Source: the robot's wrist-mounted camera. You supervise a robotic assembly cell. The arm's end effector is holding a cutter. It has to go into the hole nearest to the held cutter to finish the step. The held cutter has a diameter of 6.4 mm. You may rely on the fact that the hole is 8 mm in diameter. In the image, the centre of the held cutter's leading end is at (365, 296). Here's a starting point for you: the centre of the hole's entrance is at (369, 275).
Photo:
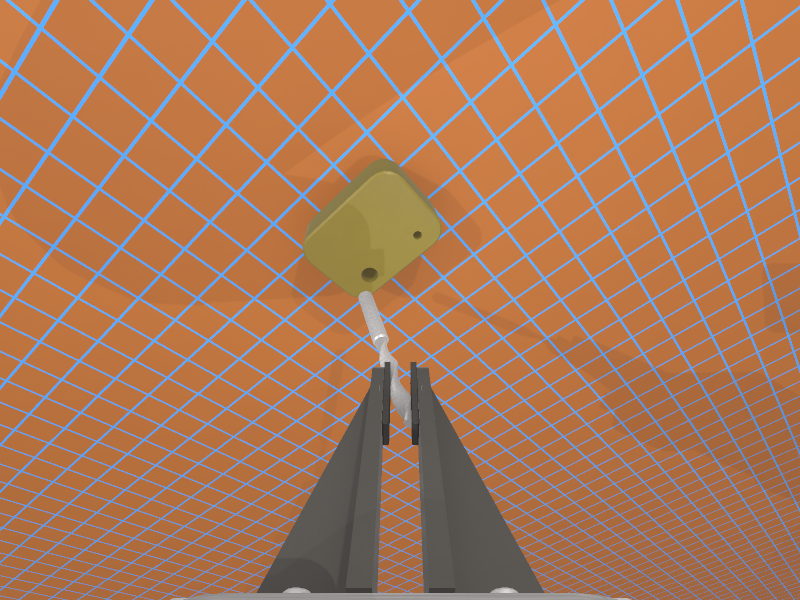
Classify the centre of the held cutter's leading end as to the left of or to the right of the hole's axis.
Left

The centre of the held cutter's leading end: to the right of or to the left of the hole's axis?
Left

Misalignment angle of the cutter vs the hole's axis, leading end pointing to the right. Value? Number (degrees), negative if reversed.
-10

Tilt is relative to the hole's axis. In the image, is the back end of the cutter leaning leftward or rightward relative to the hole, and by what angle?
Rightward, 10°

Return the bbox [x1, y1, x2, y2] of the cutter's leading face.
[359, 291, 370, 300]

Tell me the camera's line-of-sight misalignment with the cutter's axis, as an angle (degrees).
36°

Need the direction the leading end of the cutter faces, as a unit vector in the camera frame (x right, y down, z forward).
[-0.27, -0.55, 0.79]

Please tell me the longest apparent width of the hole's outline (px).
17 px

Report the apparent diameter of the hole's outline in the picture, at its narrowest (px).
15 px

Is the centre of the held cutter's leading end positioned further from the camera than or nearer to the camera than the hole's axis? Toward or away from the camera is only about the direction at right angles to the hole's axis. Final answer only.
Further

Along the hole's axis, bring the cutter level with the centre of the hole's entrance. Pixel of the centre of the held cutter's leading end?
(364, 284)

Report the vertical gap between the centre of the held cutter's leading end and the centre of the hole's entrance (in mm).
10 mm

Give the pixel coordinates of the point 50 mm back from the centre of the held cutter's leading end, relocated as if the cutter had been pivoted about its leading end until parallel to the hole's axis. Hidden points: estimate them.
(368, 376)
